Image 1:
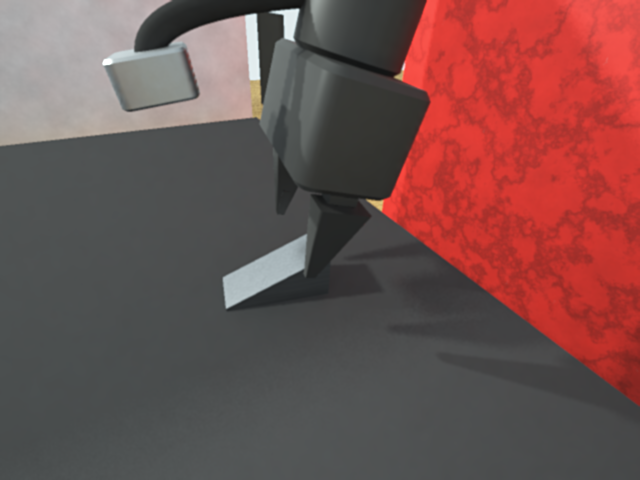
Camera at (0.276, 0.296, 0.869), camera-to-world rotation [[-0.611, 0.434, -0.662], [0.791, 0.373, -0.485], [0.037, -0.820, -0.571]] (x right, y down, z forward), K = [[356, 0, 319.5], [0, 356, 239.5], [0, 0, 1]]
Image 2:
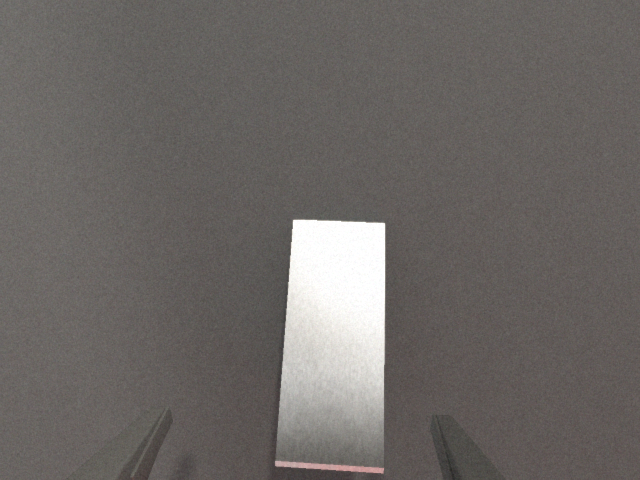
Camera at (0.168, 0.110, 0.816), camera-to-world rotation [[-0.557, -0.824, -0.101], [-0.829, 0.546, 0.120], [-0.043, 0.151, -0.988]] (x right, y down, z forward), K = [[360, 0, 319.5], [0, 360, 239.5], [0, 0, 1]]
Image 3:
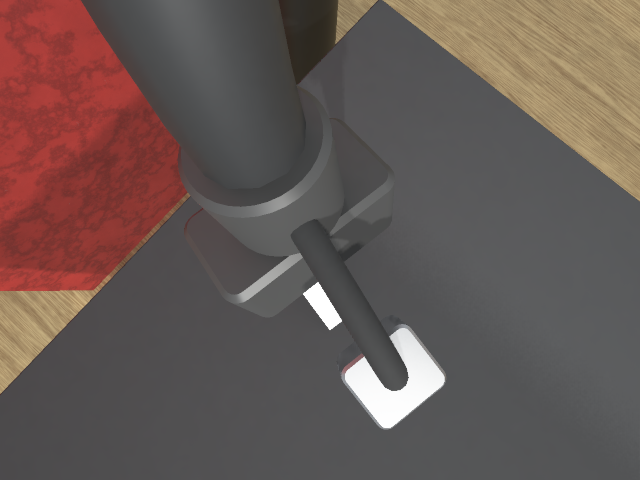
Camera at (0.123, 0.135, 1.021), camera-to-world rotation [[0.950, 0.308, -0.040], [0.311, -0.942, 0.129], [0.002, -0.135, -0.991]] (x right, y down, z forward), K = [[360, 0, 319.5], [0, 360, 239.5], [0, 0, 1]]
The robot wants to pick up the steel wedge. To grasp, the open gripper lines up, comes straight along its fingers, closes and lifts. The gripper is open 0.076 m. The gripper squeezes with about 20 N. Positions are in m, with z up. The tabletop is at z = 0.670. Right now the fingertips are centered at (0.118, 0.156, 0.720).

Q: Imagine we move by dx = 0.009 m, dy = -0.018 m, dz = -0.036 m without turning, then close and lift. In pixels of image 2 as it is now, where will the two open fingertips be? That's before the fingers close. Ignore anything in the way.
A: (236, 314) and (435, 318)

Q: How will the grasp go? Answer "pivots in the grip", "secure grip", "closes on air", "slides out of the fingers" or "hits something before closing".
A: secure grip
